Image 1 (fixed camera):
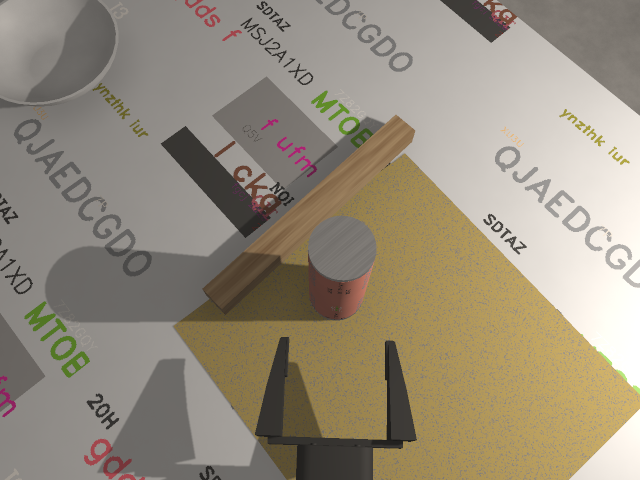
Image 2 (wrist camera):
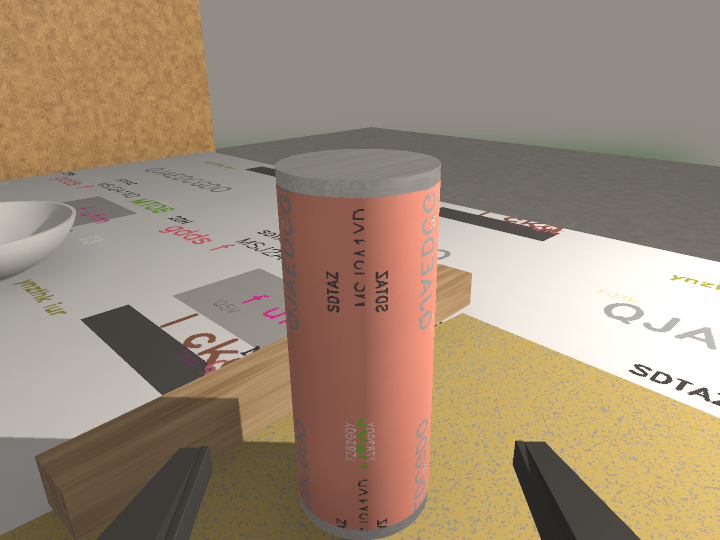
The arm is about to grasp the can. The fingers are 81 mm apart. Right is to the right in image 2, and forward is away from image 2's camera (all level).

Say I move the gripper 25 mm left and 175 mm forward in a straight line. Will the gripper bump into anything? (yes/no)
yes
